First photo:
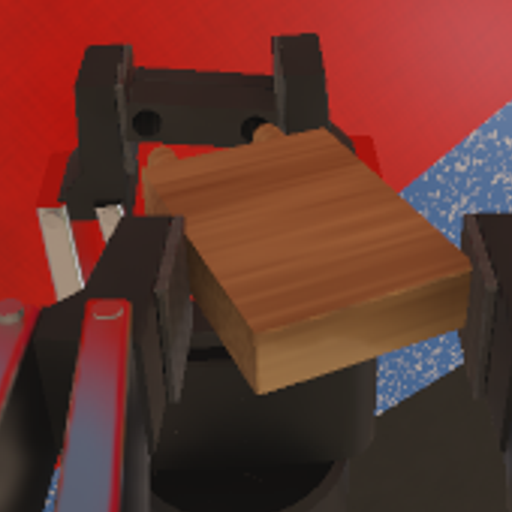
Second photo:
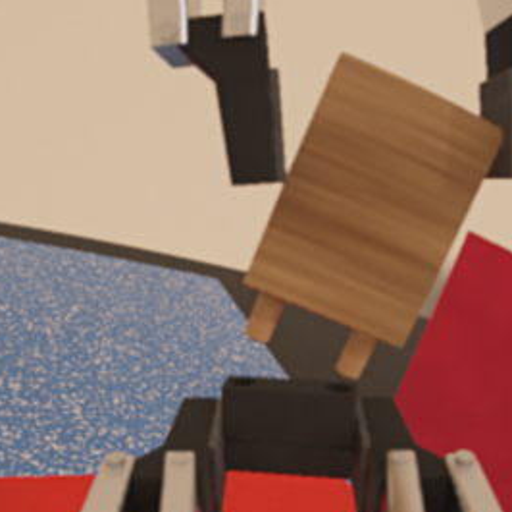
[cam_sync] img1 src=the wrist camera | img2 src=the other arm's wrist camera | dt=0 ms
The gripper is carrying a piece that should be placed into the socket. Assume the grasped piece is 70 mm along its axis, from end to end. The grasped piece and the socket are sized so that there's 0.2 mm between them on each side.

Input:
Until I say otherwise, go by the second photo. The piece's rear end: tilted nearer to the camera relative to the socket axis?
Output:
Yes
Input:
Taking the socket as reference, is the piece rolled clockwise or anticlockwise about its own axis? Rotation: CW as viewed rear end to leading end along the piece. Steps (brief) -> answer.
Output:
Across its leading end, its midline runs from [244, 333] to [357, 378]
Matched to the socket, that would run from [245, 331] to [357, 380]
So it's rolled about 7° anticlockwise
So: Anticlockwise
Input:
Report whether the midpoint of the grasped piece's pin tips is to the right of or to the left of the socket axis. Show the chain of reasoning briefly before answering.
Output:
Leading end at [301, 355], socket at [290, 384]
Gap along the axis ≈ 8.2 mm
Pushed straight in, it lands at [300, 387]
Its miss has a component of 10.6 px to the right
Scale that way ≈ 3.95 px/mm
Offset = 10.6 / 3.95 = 2.7 mm
So: Right
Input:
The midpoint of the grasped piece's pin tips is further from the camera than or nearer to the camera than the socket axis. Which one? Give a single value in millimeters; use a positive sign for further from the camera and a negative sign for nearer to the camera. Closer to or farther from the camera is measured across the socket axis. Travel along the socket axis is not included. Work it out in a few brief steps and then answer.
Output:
The second photo: leading end at [301, 355], socket at [290, 384]
The first photo: leading end at [213, 146], socket at [201, 126]
Let g be the gap along the axis, d the offset away from the second photo's camera, and s the offset to the right in the second photo
s ≈ 2.7 mm
In the second photo it looks 7.2 mm out along the axis: 0.94 g + 0.35 d = 7.2
In the first photo it looks 4.3 mm out along the axis: 0.41 g - 0.91 d - 0.07 s = 4.3
Solving: g = 8.1 mm, d = -1.3 mm
So: -1.3
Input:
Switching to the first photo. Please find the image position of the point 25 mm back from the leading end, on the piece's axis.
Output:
[259, 200]
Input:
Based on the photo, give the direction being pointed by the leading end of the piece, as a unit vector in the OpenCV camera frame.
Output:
[-0.45, -0.47, 0.76]
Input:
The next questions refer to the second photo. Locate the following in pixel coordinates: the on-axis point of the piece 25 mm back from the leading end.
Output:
[343, 264]
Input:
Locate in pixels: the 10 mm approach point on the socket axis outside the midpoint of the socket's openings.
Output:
[291, 347]
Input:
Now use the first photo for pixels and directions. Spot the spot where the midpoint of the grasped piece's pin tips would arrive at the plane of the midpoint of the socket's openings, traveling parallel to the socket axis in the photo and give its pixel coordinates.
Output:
[213, 131]
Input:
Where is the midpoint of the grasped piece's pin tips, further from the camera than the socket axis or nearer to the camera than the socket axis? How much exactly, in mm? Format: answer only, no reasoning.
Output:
1.1 mm further
